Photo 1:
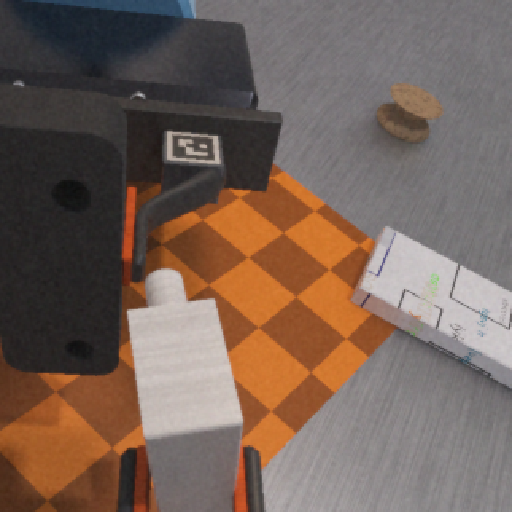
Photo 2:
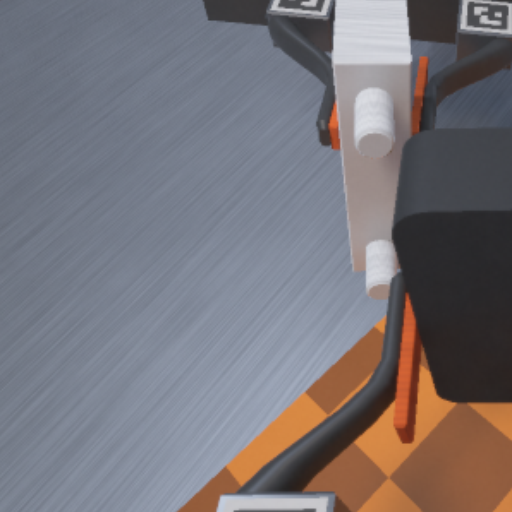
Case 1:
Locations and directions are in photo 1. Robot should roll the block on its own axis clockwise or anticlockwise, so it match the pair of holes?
clockwise

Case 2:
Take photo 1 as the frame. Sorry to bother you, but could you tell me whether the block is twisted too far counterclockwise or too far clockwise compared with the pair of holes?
Counterclockwise

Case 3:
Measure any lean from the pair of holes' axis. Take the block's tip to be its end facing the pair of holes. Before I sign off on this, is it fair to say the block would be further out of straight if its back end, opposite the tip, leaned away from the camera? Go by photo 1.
Yes

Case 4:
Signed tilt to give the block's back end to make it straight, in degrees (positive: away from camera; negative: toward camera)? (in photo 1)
-5°

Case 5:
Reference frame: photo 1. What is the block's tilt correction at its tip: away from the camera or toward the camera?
The tip needs 5° away from the camera.

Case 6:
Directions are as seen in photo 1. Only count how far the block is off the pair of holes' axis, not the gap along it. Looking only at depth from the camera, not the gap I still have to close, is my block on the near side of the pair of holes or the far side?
It's on the far side.

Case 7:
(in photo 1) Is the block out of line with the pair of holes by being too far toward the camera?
No

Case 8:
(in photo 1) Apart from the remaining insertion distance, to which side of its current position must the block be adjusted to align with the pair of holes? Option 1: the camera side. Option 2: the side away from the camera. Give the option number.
1

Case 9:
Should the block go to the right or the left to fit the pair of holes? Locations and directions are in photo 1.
It should go to the left.

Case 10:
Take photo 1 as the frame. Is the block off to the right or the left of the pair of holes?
It's off to the right.

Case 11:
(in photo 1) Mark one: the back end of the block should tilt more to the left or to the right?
left

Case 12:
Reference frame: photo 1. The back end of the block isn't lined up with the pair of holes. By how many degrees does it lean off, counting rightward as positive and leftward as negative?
+9°
